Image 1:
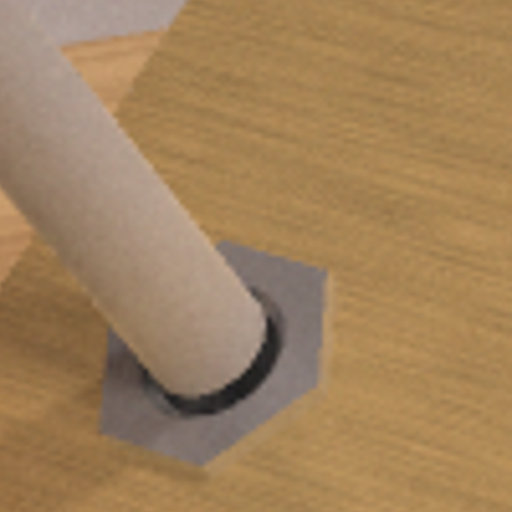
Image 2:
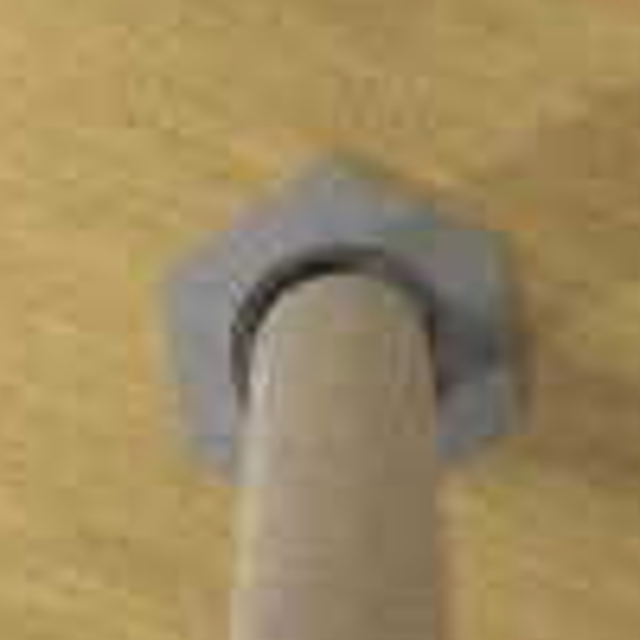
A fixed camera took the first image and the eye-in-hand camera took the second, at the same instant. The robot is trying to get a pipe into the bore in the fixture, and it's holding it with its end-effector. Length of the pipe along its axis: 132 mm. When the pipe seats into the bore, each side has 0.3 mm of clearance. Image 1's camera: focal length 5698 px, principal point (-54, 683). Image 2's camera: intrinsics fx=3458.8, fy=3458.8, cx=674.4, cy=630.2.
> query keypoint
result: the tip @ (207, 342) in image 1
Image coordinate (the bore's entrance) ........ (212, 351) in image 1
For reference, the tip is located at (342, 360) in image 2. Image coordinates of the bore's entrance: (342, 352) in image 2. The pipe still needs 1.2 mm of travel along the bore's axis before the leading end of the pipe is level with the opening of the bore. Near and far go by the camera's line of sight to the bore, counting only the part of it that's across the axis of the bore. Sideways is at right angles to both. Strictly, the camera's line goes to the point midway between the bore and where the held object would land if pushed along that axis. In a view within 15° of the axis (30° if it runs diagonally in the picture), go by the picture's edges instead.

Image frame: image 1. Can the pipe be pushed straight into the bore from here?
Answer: Yes. It's lined up and straight, so slide it straight in.
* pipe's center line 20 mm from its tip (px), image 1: (120, 233)
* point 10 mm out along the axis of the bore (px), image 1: (170, 297)
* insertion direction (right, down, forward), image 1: [0.46, 0.51, 0.72]
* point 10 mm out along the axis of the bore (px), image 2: (341, 393)
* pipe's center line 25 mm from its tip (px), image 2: (343, 470)
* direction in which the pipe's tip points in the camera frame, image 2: [-0.09, -0.36, 0.93]
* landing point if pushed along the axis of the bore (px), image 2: (342, 355)
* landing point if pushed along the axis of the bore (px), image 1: (212, 349)
